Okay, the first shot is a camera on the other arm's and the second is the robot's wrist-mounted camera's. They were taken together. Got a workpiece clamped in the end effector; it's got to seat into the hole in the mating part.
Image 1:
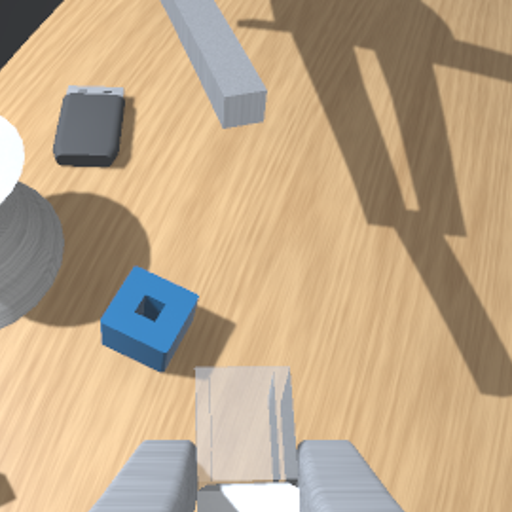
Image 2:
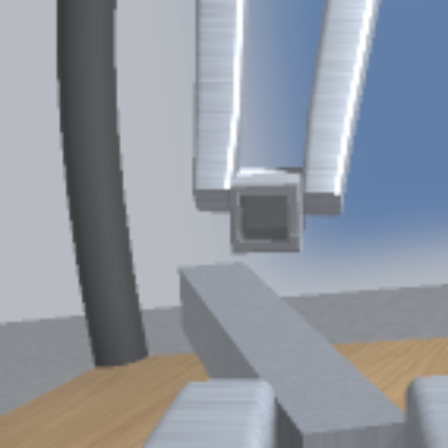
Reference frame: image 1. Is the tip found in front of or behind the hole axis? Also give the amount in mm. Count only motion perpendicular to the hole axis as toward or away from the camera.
0.6 mm behind
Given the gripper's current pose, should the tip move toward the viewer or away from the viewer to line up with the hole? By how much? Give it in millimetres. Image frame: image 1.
0.6 mm toward
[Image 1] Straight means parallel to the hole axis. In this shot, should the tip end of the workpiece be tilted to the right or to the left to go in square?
It should be tilted to the left.
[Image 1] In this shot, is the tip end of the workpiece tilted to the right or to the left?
It's tilted to the right.
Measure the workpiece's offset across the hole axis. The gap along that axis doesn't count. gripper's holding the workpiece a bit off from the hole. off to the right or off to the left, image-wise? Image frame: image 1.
to the right
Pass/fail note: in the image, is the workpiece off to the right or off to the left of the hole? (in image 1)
Off to the right
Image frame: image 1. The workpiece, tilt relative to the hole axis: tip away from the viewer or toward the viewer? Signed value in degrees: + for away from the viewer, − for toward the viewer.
2
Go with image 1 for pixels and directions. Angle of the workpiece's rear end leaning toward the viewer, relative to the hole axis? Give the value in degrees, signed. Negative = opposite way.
2
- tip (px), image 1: [244, 109]
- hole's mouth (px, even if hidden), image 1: [240, 385]
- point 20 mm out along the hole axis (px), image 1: [235, 287]
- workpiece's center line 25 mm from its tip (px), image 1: [213, 50]
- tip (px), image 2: [212, 296]
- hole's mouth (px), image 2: [264, 219]
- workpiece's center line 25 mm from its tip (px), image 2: [243, 335]
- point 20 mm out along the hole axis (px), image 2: [258, 235]
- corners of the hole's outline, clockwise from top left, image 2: [239, 196], [287, 194], [289, 241], [241, 242]
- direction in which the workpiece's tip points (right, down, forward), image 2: [-0.28, -0.30, 0.91]
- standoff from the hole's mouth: 70.6 mm
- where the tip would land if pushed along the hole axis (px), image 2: [247, 220]
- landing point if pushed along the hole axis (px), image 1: [262, 385]
